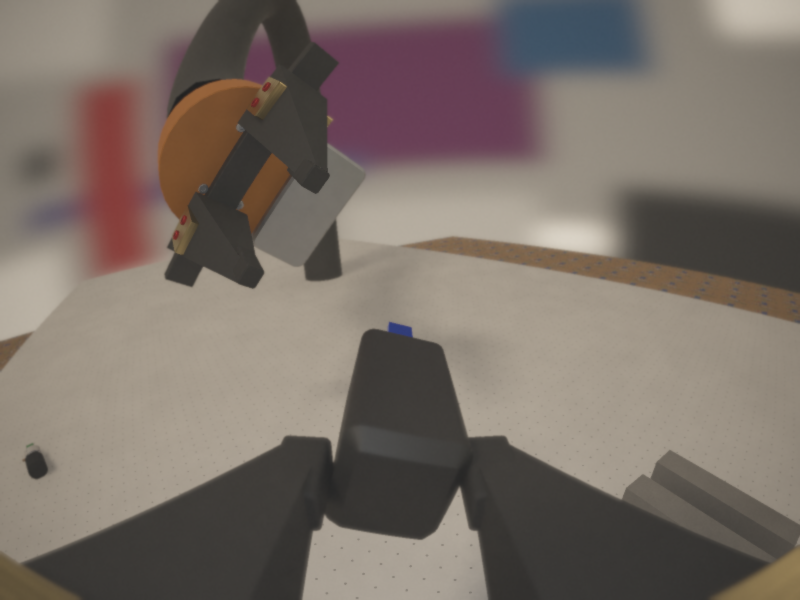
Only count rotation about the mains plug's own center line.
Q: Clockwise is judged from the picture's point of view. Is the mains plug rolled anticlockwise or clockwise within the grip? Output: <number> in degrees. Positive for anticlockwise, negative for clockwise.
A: -14
